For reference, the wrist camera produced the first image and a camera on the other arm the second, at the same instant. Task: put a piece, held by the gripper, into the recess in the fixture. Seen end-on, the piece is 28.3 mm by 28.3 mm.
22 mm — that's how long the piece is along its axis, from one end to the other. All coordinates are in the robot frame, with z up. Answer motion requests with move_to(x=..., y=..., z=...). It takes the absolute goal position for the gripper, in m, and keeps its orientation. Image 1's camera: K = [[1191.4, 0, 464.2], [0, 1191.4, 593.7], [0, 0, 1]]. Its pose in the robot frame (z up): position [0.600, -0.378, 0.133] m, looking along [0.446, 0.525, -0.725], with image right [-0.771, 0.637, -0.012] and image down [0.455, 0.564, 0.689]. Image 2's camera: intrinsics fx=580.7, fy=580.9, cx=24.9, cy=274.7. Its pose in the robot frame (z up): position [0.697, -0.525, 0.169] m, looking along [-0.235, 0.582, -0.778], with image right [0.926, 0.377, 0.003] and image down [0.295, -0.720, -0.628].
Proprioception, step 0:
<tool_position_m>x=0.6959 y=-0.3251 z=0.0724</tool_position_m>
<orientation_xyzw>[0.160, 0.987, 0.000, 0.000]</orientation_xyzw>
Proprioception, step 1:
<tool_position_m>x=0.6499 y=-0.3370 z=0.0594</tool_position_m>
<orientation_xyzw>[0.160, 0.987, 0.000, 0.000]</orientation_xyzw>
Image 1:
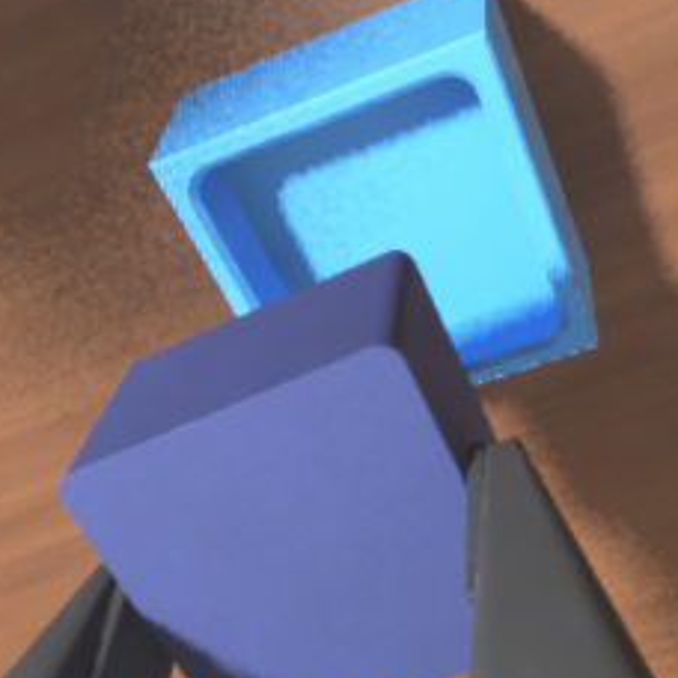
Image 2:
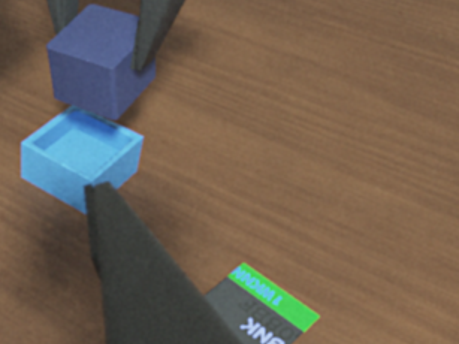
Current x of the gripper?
0.6499
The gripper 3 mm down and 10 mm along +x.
move_to(x=0.6599, y=-0.3370, z=0.0564)
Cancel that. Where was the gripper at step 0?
x=0.6959 y=-0.3251 z=0.0724
